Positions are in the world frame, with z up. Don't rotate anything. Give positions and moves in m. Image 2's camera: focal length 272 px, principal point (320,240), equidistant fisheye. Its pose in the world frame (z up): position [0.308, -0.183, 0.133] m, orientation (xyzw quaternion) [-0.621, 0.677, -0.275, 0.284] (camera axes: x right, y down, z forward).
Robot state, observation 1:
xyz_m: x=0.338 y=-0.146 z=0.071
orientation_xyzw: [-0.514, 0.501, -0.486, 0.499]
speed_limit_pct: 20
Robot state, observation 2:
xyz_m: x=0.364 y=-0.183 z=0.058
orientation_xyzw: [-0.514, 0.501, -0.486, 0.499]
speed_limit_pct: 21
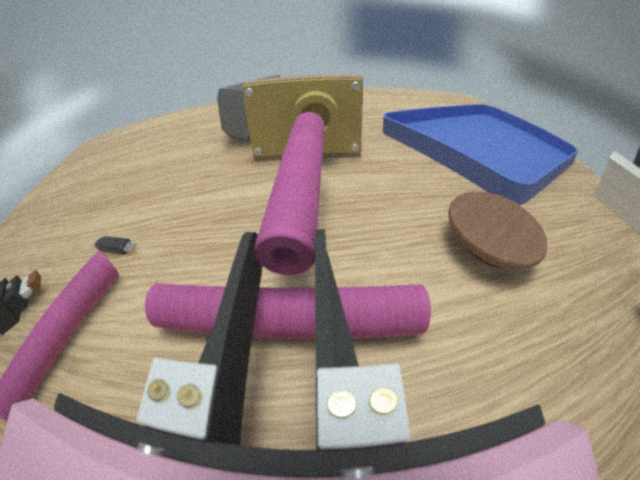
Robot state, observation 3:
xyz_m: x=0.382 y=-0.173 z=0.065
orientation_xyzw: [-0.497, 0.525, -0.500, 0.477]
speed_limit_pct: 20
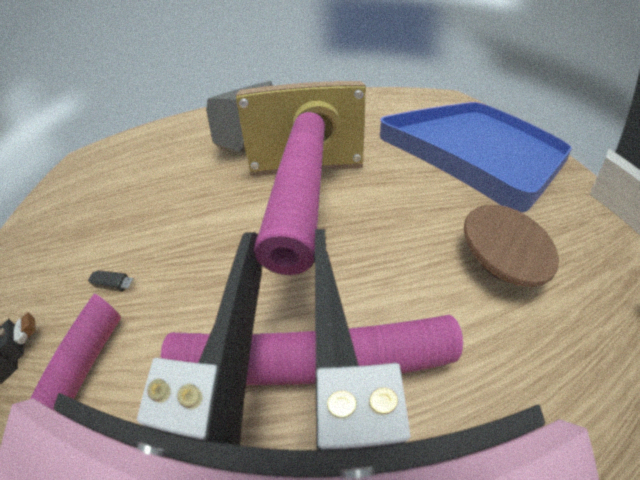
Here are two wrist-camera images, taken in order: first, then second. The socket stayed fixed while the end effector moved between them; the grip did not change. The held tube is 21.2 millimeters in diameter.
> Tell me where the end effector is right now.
x=0.382 y=-0.173 z=0.065
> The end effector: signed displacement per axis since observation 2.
x=0.018 y=0.010 z=0.007
